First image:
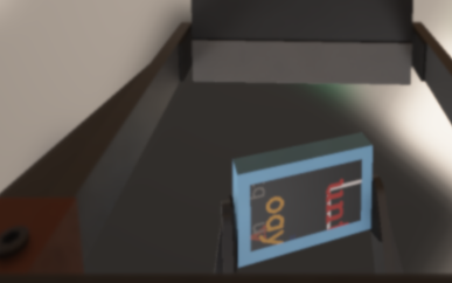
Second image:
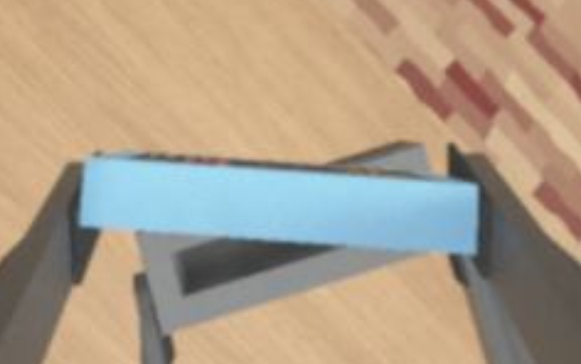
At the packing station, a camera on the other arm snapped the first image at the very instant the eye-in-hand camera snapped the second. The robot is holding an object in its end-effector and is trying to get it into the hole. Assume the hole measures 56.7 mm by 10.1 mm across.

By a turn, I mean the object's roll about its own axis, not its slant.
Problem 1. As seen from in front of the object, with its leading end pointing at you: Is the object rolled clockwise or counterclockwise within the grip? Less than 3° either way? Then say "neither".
counterclockwise
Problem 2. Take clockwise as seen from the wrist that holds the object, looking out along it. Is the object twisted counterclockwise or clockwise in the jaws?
clockwise
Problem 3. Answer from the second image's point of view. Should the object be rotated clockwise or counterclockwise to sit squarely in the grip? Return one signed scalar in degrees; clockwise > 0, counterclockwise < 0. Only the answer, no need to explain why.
-5
